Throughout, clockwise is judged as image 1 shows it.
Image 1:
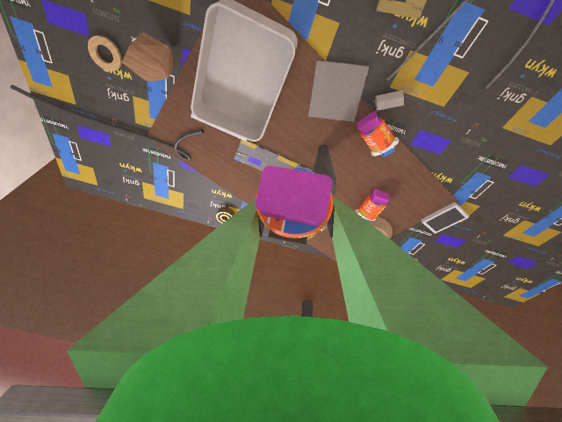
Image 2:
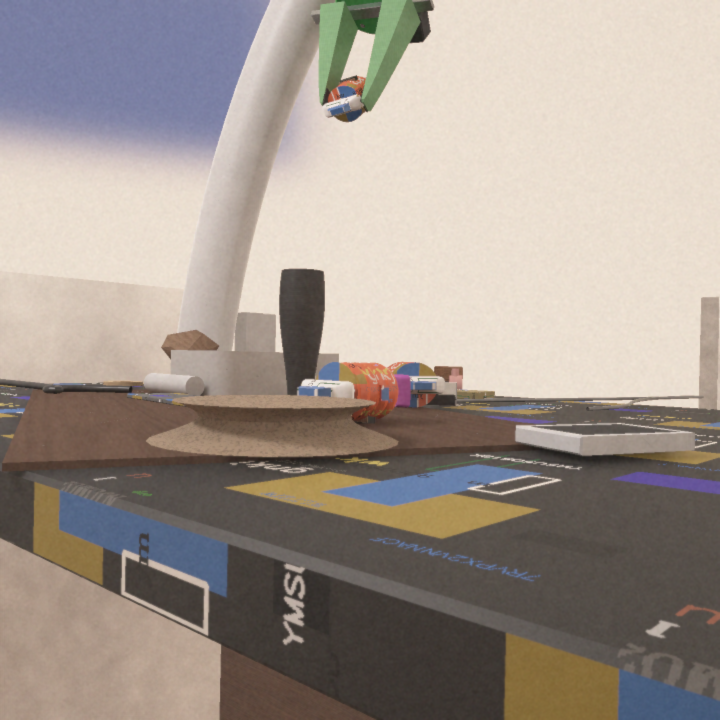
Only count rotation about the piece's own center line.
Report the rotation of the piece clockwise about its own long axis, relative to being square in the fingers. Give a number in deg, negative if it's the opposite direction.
11
